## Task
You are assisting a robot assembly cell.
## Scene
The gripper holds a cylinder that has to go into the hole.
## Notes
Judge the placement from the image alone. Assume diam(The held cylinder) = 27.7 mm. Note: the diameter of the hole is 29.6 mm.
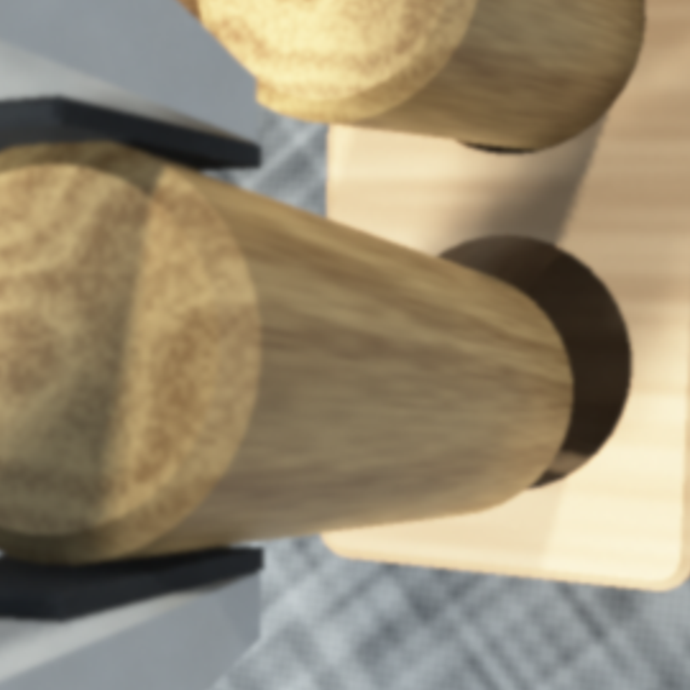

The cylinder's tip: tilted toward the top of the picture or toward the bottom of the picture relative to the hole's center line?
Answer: Down
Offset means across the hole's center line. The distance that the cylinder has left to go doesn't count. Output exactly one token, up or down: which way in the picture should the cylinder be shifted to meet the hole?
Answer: up
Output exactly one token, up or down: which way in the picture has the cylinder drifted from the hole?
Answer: down
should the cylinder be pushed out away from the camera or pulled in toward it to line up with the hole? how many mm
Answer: pulled in toward the camera, 4.2 mm
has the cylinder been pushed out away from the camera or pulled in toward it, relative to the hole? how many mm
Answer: pushed out away from the camera, 4.2 mm
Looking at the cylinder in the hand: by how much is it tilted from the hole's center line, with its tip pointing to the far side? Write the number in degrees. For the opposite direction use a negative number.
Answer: +6.3
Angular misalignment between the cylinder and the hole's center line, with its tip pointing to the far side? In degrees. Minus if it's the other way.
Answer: +6.3
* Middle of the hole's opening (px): (503, 363)
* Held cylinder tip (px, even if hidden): (451, 393)
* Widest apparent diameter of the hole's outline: 257 px
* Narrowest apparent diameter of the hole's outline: 248 px
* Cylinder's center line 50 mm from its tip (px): (317, 378)
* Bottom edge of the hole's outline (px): (528, 489)
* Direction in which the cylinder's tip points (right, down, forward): [0.41, 0.04, 0.91]
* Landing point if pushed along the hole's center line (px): (472, 388)
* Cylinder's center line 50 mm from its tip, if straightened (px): (269, 430)
